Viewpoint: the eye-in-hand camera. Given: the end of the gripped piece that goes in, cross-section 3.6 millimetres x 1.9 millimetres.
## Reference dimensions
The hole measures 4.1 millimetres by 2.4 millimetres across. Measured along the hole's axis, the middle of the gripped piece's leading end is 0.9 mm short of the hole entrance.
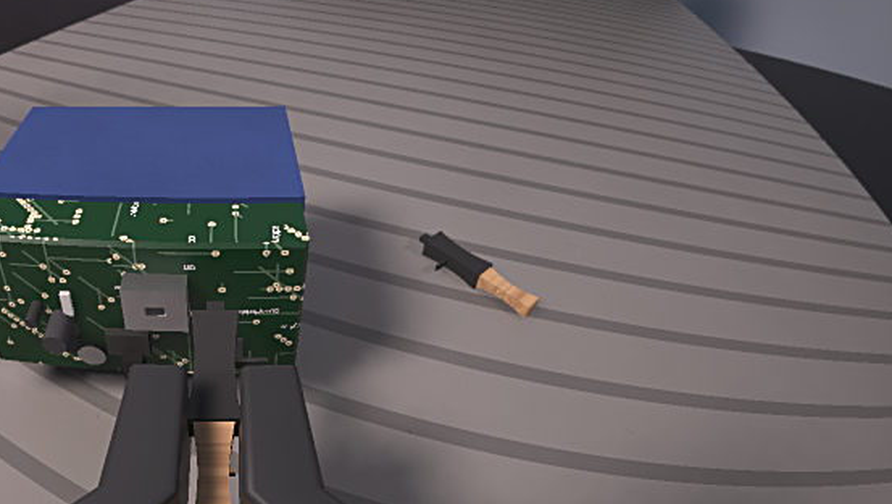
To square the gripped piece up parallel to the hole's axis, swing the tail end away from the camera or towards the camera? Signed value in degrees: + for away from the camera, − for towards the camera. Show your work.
If it were straight, the gripped piece would be seen about 45° from end-on
It's seen about 49° from end-on
Its tail end leans 49 - 45 = 4° away from the camera, so its tip points towards the camera
Answer: -4
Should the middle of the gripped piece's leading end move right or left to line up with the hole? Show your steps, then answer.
Tip at (215, 303), hole at (154, 312)
Gap along the axis ≈ 0.9 mm
Pushed straight in, it lands at (215, 300)
Its miss has a component of 59.6 px right
Scale that way ≈ 4.84 px/mm
Offset = 59.6 / 4.84 = 12.3 mm
Answer: Left
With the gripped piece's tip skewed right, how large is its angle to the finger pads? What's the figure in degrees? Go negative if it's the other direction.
0
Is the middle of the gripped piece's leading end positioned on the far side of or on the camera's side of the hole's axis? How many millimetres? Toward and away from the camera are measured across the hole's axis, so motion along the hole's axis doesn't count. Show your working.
Tip at (215, 303), hole at (154, 312)
Gap along the axis ≈ 0.9 mm
Pushed straight in, it lands at (215, 300)
Its miss has a component of 16.5 px towards the camera
Scale that way ≈ 3.32 px/mm
Offset = 16.5 / 3.32 = 5.0 mm
Answer: Camera's side, 5.0 mm
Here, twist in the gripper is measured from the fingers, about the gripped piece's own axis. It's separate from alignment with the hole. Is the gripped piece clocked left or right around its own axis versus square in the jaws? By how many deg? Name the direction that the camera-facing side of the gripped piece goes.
Unclear from this view: somewhere between 24° left and 8° right. I'd look again from closer, or from another side.
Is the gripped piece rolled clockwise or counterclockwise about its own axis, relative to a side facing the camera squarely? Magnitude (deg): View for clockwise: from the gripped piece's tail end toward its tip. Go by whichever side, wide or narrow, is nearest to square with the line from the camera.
Hard to tell from this view: somewhere between 15° clockwise and 17° counterclockwise. I'd look again from closer, or from another side.
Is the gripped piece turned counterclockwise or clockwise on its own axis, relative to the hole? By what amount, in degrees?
Can't tell exactly from this view: somewhere between 9° clockwise and 24° counterclockwise. I'd look again from closer, or from another side.
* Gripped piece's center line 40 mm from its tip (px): (213, 483)
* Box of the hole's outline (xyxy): [144, 307, 164, 316]
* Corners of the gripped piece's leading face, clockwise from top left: (206, 300), (224, 300), (224, 306), (206, 306)
